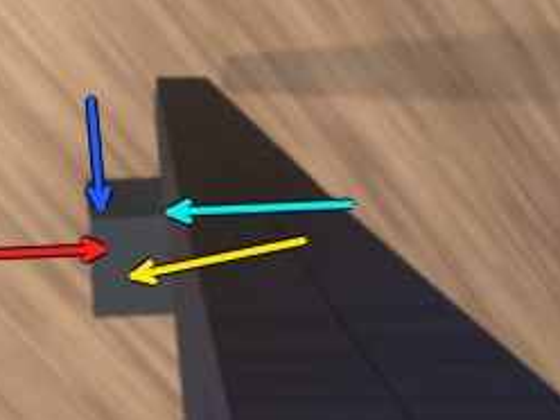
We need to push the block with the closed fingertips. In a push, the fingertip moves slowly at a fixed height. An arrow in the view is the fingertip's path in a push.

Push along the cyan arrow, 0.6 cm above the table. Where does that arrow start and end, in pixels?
From (349, 204) to (170, 212)

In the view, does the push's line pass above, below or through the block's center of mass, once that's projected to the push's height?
Above it

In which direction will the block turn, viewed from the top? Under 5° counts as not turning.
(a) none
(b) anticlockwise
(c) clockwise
b
